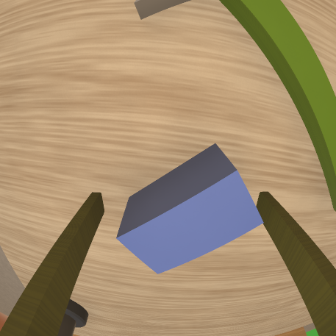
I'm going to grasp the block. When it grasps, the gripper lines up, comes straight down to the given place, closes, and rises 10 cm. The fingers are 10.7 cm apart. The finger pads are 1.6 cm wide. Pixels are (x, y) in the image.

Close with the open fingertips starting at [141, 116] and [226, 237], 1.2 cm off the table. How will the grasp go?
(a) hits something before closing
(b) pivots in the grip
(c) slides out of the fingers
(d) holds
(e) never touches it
d
